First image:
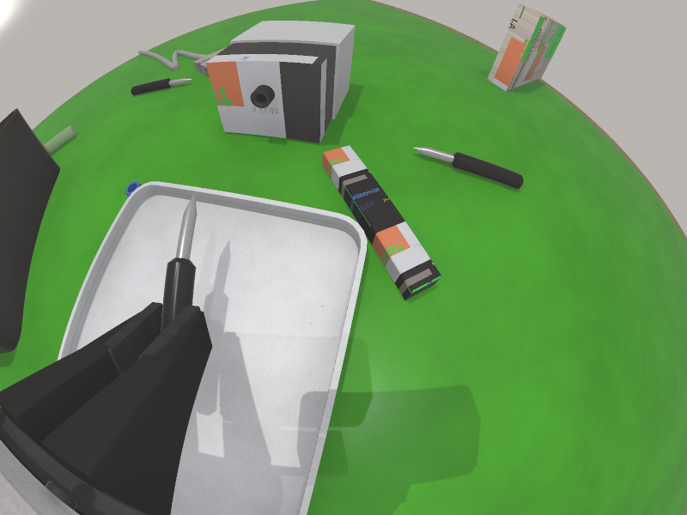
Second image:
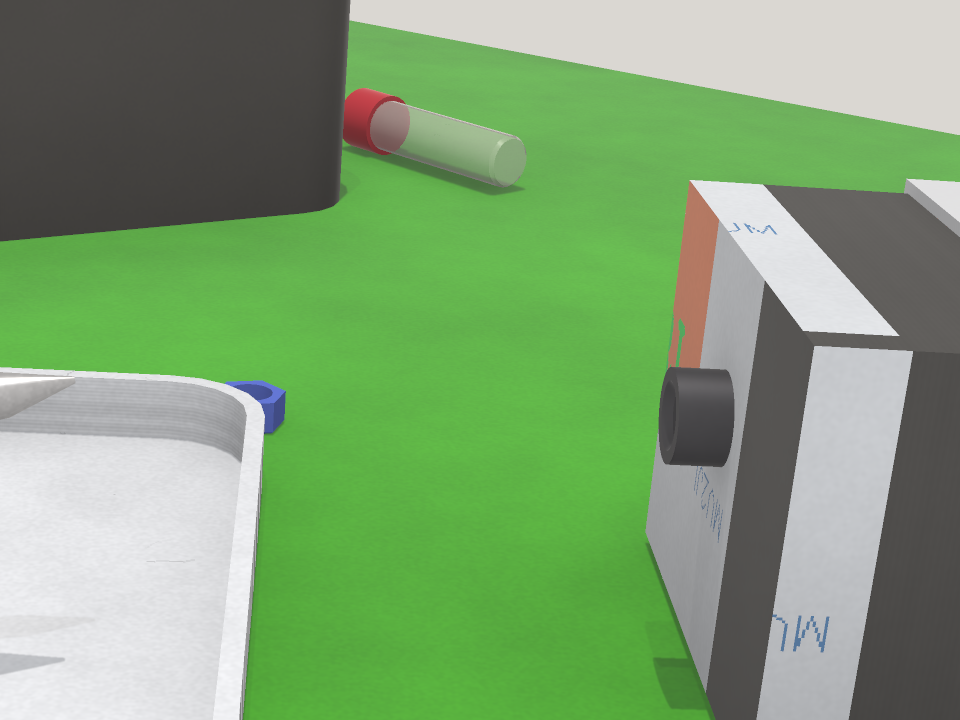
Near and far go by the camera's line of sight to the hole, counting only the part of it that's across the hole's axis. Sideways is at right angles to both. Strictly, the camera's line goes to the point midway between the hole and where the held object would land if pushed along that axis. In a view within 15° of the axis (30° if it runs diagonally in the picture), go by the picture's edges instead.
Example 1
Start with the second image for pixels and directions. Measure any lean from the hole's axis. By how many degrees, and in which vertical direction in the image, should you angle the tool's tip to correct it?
15° down
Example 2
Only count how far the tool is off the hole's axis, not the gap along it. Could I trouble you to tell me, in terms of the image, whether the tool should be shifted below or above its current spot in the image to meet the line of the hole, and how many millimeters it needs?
Below, 0.8 mm
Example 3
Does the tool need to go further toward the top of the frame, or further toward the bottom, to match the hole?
Further toward the bottom
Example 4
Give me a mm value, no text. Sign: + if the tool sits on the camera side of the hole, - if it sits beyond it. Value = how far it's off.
3.3
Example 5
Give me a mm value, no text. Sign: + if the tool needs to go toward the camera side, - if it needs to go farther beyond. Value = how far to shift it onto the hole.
-3.3
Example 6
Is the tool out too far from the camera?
No
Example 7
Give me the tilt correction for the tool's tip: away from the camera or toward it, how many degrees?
Toward the camera, 8°
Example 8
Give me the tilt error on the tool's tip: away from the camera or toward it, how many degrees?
Away from the camera, 8°
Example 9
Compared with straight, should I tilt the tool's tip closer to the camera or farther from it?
Closer to the camera.
